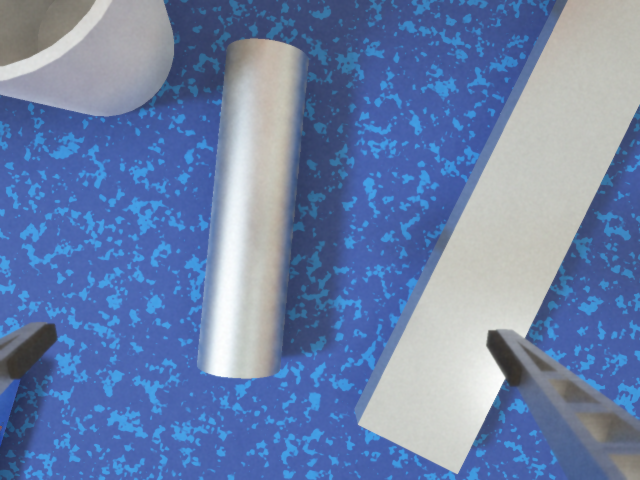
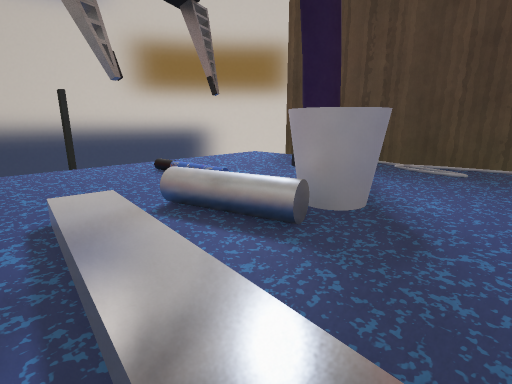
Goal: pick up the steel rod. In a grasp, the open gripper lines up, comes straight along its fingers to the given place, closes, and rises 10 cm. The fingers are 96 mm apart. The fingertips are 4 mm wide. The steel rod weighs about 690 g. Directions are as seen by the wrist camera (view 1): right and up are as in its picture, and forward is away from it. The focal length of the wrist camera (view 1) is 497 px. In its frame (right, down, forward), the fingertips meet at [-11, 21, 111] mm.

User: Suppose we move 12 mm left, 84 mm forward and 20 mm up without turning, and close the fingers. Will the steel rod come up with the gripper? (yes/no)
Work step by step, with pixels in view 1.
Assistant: Open fingertips: [140, 240] and [384, 244]
Their height above the table: 8 mm
Way in: clear.
The fingers overlap it by 25 mm from their tips.
Width at the pads: 30 mm
Once gripped, the pads press on it head-on.
Weight: about 690 g
Center of mass: [253, 210]
The pads can hold that.
Answer: yes

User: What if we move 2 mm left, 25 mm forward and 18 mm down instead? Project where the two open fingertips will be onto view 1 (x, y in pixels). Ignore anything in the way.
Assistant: [96, 380] and [447, 385]

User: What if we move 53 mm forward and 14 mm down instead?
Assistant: [141, 343] and [432, 347]

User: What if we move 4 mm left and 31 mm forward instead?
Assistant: [102, 310] and [437, 315]

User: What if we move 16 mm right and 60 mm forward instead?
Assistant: [195, 298] and [474, 303]
